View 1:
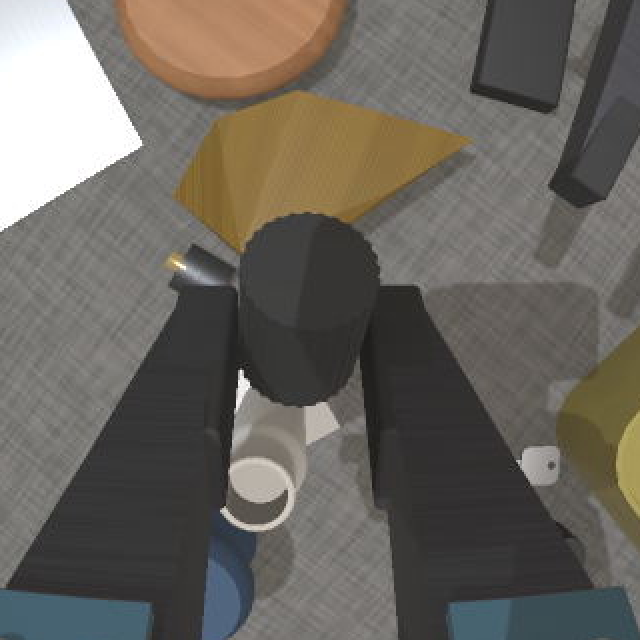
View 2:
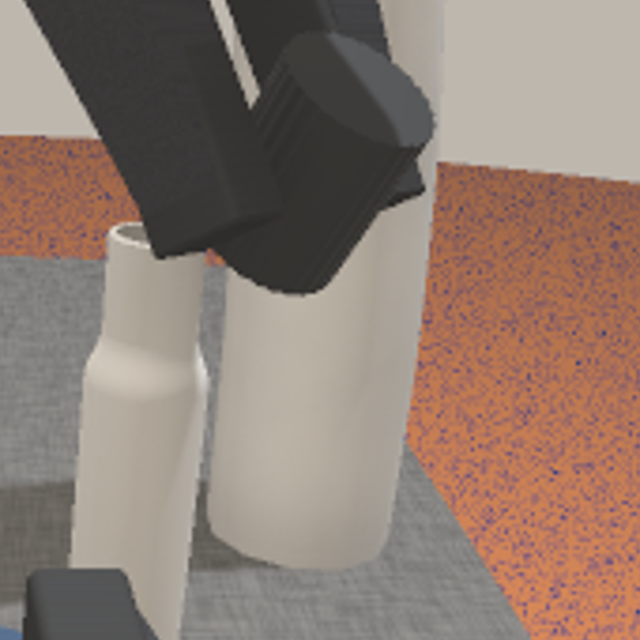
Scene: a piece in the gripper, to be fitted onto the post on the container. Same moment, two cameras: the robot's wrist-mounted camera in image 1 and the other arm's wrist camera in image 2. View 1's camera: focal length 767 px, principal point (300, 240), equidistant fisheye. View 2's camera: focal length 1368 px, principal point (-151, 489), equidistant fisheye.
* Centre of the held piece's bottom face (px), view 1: (296, 353)
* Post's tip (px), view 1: (255, 494)
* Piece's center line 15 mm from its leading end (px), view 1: (304, 308)
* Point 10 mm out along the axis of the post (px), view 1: (252, 511)
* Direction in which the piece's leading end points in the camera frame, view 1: [-0.08, 0.58, 0.81]
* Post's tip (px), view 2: (157, 234)
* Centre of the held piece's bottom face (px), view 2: (267, 236)
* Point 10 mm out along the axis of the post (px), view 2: (162, 167)
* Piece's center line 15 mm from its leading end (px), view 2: (319, 154)
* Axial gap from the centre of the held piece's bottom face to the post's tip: 7.1 mm
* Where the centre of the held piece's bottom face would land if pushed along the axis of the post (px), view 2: (261, 290)
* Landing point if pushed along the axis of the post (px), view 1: (297, 349)
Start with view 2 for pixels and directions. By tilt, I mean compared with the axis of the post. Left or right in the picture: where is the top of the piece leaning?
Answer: Right
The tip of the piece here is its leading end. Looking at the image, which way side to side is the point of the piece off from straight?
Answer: Left
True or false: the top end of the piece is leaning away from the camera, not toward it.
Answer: False
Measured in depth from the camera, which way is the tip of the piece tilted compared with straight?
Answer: Away from the camera
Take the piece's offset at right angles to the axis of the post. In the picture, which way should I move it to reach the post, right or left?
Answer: left
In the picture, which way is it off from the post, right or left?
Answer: right
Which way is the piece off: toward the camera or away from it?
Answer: Toward the camera, 23.6 mm.
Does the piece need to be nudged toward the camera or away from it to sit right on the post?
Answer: Away from it
